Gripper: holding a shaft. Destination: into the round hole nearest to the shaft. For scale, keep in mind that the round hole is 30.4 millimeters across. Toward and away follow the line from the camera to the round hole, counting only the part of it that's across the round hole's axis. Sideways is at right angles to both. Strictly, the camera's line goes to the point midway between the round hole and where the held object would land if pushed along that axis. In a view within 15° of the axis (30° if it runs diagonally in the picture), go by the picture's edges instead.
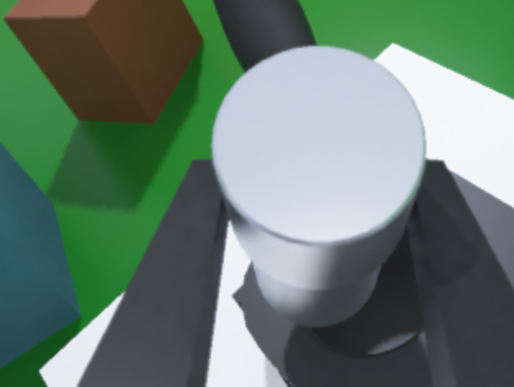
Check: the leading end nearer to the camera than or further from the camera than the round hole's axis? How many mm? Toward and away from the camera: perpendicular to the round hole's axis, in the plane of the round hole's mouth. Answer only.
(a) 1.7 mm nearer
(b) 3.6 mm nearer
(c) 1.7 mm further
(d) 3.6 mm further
d
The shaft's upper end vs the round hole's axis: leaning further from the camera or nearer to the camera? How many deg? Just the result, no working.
Nearer, 23°
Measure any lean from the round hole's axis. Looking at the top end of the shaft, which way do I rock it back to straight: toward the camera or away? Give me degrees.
Away from the camera, 23°
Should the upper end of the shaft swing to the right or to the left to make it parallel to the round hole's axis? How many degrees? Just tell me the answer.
Left, 9°
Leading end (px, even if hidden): [316, 262]
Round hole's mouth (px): [368, 279]
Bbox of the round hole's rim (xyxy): [300, 216, 439, 351]
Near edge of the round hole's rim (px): [401, 339]
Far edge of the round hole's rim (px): [339, 227]
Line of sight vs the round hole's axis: 34°
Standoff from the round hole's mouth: 8.8 mm
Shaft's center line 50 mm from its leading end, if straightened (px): [227, 99]
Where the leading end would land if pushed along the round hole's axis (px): [329, 284]
